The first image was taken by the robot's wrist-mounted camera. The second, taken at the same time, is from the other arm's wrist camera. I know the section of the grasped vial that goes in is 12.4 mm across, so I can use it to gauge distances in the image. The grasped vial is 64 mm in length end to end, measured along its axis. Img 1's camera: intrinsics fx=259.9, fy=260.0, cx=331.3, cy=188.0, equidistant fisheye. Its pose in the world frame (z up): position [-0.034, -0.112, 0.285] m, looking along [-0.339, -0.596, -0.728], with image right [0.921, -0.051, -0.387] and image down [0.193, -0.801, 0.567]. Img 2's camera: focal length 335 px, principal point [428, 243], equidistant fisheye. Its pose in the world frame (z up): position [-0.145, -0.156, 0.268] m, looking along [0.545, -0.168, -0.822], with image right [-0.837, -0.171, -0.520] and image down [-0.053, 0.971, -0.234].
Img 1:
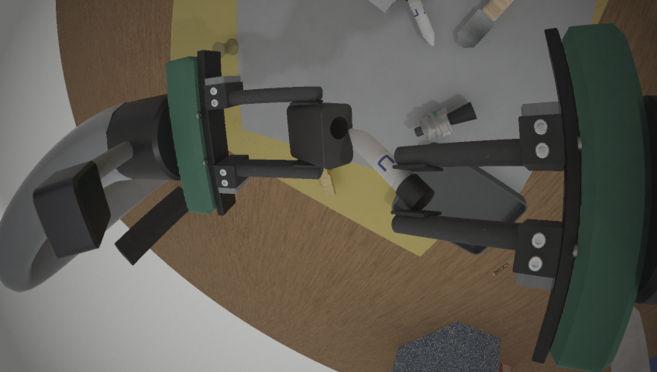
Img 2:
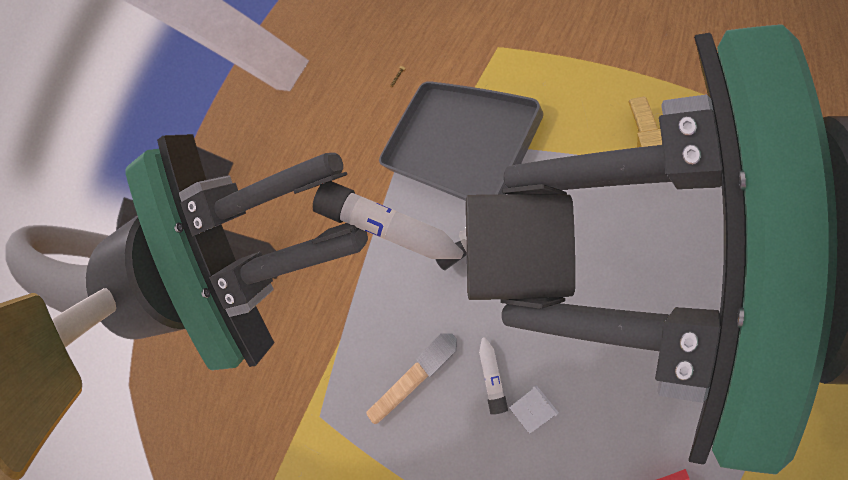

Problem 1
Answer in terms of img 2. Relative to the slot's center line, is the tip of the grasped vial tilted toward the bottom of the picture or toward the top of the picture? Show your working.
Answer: Tip at [462, 255]
50 mm back along its center line: [350, 208]
If it were straight, that would be at [344, 256]
The difference has a component of 47.7 px toward the top of the picture
At about 2.37 px/mm, that's 47.7 / 2.37 = 20.1 mm
Its tail end leans asin(20.1 / 50) = 24° that way, so its tip points toward the bottom of the picture
Answer: Down
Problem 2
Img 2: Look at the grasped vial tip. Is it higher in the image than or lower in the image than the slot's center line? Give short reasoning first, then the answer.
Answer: Tip at [462, 255], slot at [467, 261]
Gap along the axis ≈ 1.9 mm
Pushed straight in, it lands at [466, 255]
Its miss has a component of 6.0 px toward the top of the picture
Scale that way ≈ 2.52 px/mm
Offset = 6.0 / 2.52 = 2.4 mm
Answer: Higher
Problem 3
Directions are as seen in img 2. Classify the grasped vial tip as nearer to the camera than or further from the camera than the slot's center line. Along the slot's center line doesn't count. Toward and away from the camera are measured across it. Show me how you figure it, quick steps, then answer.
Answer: Img 2: tip at [462, 255], slot at [467, 261]
Img 1: tip at [350, 130], slot at [339, 128]
Let g be the gap along the axis, d the offset away from img 2's camera, and s the offset downward in img 2
s ≈ -2.4 mm
In img 2 it looks 2.1 mm out along the axis: 1.0 g + 0.03 d = 2.1
In img 1 it looks 7.0 mm out along the axis: 0.66 g + 0.72 d - 0.21 s = 7.0
Solving: g = 1.9 mm, d = 7.3 mm
Answer: Further
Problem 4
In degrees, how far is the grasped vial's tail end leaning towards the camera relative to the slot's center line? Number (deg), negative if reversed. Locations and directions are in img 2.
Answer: 7
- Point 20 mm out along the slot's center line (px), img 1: [363, 132]
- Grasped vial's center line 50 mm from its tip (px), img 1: [405, 183]
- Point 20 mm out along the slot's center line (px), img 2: [415, 262]
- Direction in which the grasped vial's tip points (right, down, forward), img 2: [0.92, 0.39, 0.01]
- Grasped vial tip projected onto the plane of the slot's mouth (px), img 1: [348, 130]
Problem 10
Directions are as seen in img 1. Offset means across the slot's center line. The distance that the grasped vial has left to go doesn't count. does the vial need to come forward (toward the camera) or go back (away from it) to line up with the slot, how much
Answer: forward, 7.7 mm
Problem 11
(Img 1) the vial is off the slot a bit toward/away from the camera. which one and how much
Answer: away, 7.7 mm
